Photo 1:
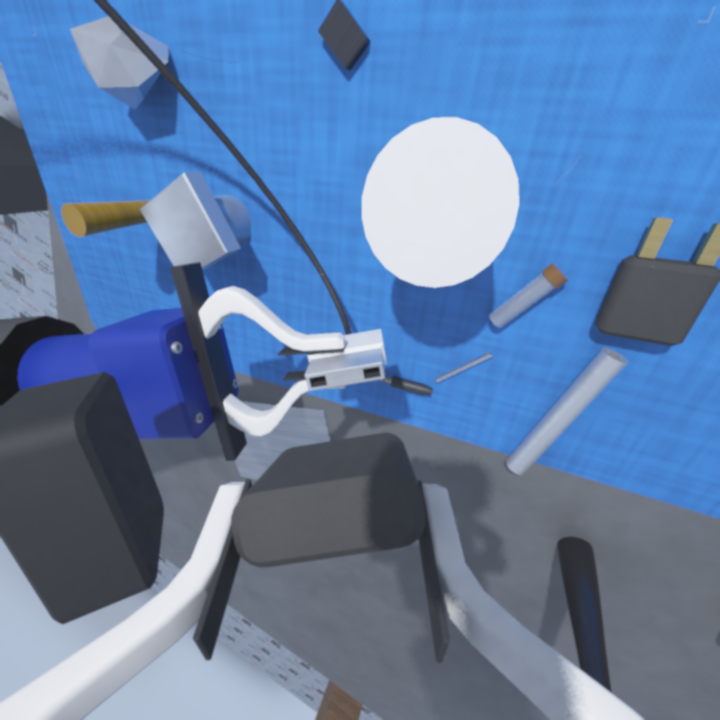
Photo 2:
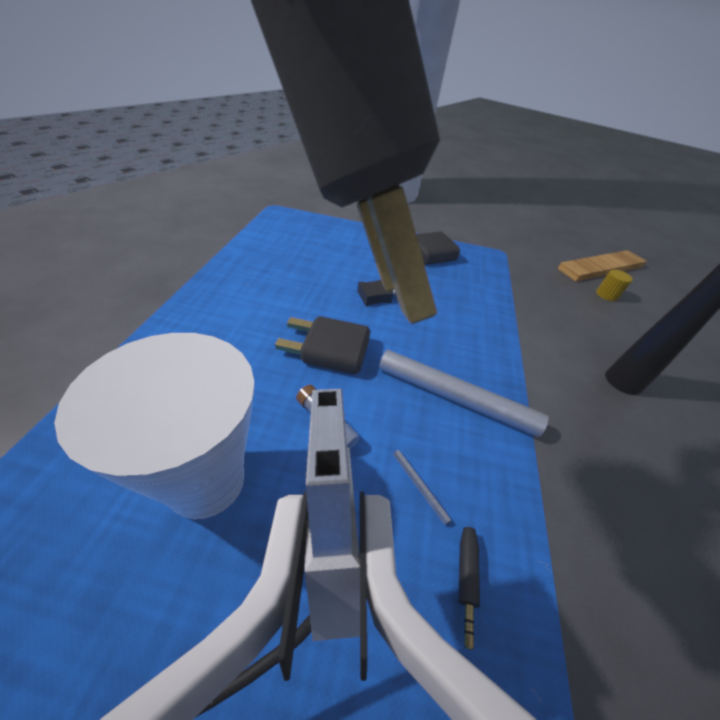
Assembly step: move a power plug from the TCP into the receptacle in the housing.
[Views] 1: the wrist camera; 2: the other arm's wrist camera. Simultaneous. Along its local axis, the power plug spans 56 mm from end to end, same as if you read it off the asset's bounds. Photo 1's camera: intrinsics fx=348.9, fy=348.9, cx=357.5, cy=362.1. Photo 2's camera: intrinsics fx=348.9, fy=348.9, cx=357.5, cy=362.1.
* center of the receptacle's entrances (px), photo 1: [344, 377]
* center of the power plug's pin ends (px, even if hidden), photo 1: [346, 446]
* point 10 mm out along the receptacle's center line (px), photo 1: [343, 387]
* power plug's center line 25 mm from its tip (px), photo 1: [340, 471]
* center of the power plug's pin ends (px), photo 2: [405, 298]
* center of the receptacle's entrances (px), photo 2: [327, 426]
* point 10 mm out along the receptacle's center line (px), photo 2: [325, 383]
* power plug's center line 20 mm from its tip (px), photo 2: [367, 177]
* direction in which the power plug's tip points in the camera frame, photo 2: [0.34, 0.86, 0.39]
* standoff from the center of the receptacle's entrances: 26.7 mm
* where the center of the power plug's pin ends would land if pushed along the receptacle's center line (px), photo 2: [398, 424]
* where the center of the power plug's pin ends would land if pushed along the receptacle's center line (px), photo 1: [349, 409]

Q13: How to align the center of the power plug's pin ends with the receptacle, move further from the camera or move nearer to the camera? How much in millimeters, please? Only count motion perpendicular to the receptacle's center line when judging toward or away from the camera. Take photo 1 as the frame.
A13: 14.3 mm nearer

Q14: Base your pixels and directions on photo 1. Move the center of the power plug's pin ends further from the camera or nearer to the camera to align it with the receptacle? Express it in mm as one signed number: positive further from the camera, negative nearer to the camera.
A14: -14.3

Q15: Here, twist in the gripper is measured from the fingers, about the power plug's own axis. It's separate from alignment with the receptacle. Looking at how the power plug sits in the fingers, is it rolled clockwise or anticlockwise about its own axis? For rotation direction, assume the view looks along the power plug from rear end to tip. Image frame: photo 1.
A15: anticlockwise

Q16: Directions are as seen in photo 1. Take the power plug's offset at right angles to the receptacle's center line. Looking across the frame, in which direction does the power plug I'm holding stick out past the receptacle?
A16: To the right.

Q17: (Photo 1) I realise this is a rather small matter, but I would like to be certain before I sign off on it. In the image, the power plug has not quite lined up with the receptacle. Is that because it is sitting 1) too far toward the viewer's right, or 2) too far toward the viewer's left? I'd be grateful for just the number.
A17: 1

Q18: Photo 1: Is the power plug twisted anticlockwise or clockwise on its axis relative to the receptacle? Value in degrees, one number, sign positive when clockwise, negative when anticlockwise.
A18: 0.4

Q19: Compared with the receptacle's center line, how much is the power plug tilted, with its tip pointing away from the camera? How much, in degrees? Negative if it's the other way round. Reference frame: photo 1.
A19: 19.1

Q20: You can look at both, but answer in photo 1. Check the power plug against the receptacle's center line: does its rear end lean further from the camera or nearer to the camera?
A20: nearer

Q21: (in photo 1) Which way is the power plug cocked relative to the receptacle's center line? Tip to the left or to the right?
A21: right

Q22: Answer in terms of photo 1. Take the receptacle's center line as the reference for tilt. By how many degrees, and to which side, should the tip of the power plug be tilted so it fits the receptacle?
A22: 3.2° to the left
